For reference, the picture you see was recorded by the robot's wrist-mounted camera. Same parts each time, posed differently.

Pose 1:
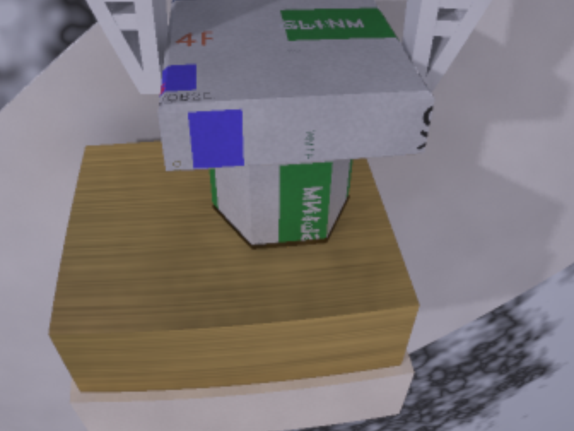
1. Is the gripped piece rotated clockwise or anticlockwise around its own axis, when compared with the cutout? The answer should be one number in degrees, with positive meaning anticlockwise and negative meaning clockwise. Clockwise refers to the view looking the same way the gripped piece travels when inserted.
0
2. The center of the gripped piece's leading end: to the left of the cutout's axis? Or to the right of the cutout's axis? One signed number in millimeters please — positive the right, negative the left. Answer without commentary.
-0.1
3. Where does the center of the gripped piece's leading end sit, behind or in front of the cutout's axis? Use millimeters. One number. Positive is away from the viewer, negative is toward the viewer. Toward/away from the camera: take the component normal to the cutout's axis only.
-0.1
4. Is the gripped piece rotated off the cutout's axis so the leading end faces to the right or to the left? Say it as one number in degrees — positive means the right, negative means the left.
0
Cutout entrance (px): (281, 201)
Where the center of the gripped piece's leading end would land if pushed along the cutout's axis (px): (281, 201)
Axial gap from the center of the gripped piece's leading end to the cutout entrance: 0.2 mm

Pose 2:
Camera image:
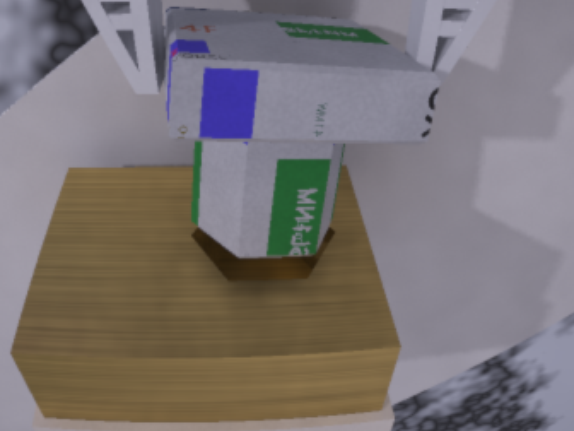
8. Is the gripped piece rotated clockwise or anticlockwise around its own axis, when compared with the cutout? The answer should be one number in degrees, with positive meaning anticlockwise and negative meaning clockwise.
7
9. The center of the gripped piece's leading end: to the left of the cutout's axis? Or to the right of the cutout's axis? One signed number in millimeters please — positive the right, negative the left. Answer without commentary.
-0.2
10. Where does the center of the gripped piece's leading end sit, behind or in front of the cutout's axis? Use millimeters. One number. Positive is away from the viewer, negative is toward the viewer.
0.0
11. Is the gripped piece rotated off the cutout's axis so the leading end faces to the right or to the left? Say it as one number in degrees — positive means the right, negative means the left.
-4
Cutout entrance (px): (263, 234)
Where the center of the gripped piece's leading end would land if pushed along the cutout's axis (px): (263, 234)
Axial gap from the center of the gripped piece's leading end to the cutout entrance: 2.8 mm

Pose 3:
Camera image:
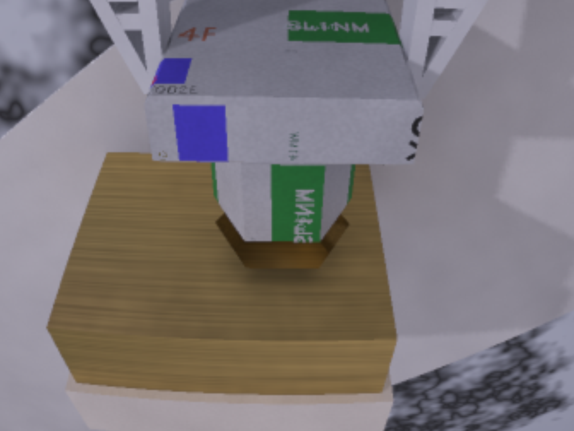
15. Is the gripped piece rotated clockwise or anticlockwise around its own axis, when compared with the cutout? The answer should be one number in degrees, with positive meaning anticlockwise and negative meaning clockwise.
0
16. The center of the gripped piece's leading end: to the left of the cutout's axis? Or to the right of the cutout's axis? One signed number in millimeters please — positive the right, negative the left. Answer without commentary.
0.0
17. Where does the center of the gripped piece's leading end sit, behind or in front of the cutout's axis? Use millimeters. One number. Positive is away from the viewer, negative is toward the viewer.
0.0
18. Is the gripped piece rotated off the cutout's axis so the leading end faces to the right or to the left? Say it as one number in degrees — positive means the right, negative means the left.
0
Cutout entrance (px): (282, 223)
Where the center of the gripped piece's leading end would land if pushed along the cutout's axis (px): (282, 223)
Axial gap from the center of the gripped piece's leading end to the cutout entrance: 7.4 mm

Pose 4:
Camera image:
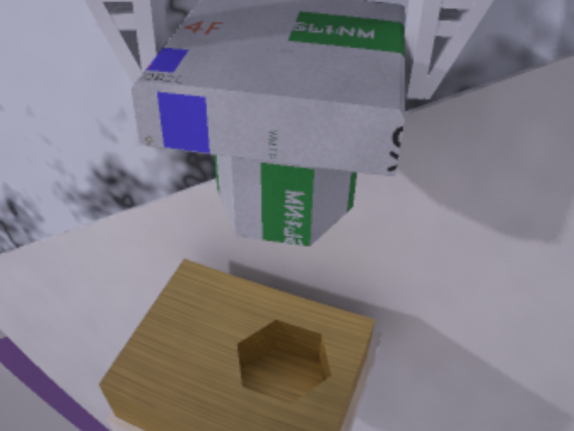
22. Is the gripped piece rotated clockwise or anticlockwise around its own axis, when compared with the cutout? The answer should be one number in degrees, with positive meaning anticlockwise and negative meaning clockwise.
12
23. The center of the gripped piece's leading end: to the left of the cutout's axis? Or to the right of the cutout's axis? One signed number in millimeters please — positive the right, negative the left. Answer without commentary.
0.0
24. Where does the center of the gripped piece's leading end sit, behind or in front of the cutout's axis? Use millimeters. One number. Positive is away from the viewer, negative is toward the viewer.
-0.1
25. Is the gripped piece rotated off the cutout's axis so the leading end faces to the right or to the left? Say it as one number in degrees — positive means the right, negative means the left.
0
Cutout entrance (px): (283, 359)
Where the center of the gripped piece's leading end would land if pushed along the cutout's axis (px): (283, 360)
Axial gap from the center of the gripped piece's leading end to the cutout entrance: 69.5 mm

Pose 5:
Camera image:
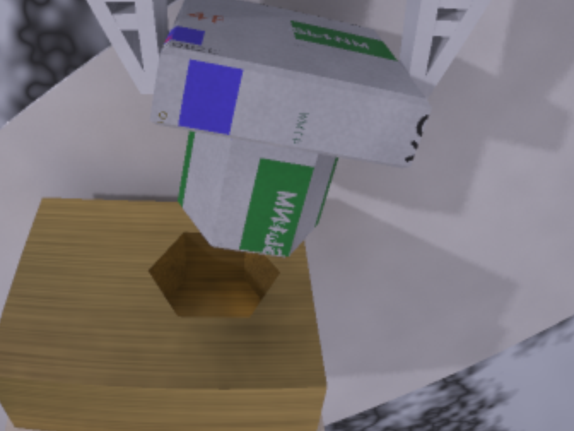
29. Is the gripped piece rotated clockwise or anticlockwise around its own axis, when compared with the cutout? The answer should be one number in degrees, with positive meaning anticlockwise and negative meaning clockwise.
-2
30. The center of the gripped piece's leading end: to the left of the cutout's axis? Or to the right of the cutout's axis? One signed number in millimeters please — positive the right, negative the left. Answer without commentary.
7.6
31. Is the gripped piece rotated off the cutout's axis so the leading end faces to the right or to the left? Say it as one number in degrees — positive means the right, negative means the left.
-9
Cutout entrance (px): (214, 272)
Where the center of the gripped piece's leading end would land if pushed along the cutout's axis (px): (245, 274)
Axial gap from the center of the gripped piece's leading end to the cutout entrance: 18.5 mm

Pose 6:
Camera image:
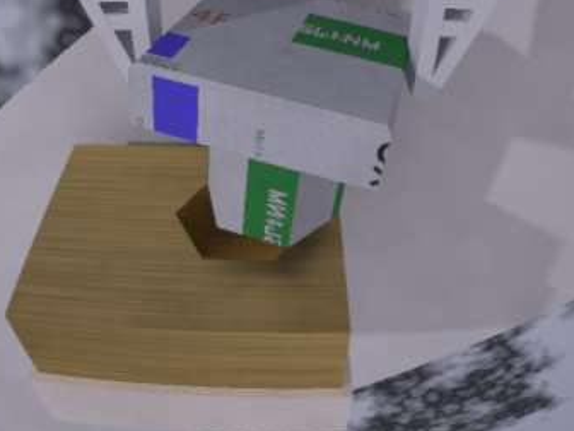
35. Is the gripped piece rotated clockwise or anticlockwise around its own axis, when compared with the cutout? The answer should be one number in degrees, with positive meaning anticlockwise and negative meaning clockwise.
-16
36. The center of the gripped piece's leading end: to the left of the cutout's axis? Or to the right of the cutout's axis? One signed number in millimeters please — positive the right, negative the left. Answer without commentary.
6.8
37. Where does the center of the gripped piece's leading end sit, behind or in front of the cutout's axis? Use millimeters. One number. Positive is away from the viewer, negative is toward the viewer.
-0.9
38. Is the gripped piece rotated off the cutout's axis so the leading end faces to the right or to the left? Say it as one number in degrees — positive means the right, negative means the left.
-5
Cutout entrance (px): (242, 215)
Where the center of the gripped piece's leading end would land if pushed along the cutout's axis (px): (270, 217)
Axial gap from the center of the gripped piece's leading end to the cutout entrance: 5.5 mm

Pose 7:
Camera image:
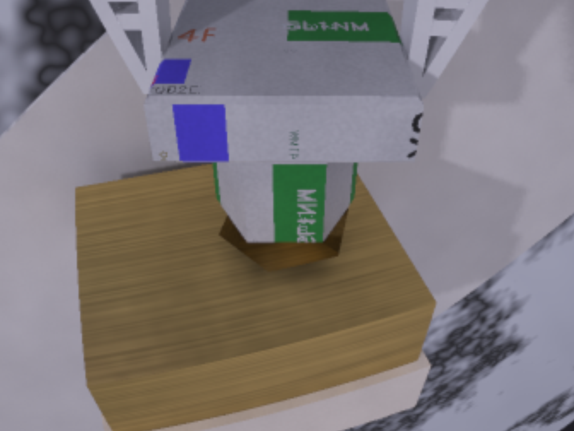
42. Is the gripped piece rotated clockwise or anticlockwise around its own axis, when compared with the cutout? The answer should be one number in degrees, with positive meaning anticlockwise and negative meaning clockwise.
-17
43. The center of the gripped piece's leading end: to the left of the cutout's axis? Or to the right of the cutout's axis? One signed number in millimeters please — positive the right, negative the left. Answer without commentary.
-0.1
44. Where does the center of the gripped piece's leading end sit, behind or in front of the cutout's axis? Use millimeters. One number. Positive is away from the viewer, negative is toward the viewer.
0.0
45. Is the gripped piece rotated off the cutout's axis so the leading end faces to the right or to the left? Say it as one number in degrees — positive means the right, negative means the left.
1
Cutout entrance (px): (285, 221)
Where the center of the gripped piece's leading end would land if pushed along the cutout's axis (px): (285, 221)
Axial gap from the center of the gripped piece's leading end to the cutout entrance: 6.1 mm

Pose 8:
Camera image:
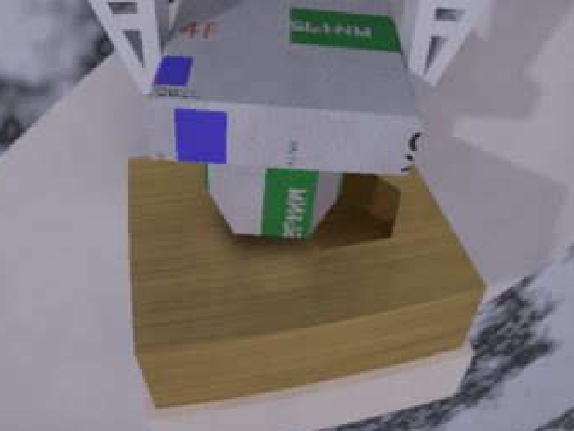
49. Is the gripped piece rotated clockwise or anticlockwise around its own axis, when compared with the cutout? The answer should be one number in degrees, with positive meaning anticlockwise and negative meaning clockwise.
-13
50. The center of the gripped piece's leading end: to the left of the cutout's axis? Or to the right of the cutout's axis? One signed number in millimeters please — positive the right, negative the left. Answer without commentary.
-15.7
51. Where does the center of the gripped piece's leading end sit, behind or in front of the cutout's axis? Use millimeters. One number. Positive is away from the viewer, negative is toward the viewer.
-1.3
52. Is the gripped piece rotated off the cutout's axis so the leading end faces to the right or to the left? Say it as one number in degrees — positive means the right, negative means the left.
-4
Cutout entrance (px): (339, 201)
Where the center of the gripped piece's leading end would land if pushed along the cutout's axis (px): (272, 202)
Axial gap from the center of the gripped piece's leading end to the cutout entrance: 2.8 mm
